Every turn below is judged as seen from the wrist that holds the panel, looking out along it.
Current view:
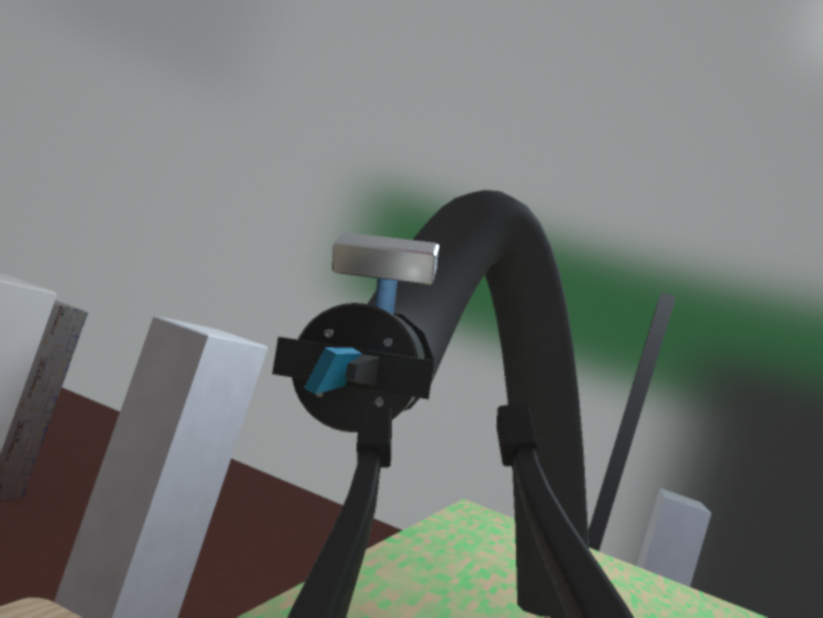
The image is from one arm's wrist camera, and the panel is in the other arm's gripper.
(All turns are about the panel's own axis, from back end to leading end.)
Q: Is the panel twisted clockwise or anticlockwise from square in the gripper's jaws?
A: Anticlockwise

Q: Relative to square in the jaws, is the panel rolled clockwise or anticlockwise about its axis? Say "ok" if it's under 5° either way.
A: Anticlockwise
